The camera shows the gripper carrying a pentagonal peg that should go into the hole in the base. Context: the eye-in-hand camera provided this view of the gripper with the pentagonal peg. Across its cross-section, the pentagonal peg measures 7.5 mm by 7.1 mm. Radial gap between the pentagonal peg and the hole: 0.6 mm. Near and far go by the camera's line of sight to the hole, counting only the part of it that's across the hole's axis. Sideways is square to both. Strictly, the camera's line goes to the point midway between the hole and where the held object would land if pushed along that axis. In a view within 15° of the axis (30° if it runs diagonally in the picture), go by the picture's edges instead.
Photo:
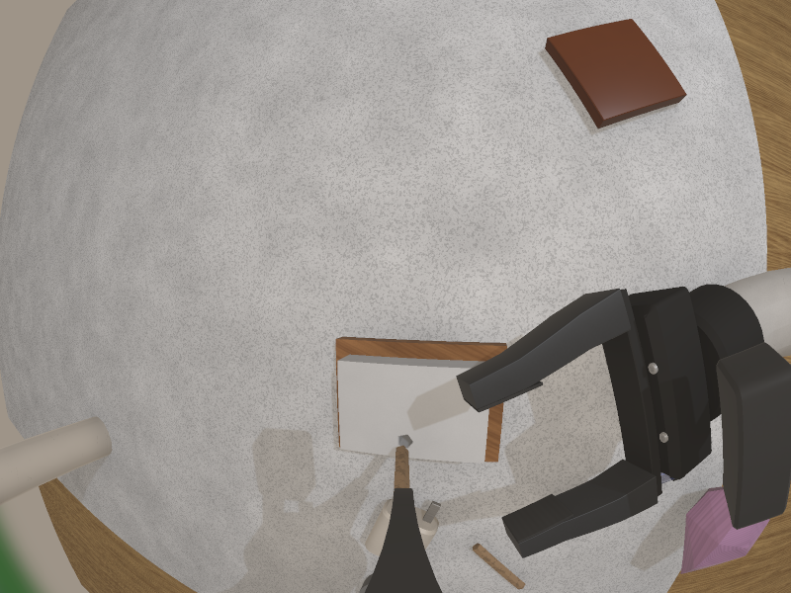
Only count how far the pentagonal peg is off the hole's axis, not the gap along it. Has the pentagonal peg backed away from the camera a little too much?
Yes
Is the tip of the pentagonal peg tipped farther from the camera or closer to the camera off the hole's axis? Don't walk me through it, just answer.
farther
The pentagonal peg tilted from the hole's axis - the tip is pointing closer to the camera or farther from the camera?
farther
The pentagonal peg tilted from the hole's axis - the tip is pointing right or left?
left
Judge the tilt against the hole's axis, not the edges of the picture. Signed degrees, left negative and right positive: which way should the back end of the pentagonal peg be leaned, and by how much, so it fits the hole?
-10.6°
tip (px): (401, 451)
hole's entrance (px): (404, 441)
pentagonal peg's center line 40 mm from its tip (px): (401, 485)
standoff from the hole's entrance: 5.0 mm
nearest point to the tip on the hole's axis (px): (403, 445)
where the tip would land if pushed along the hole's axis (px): (403, 447)
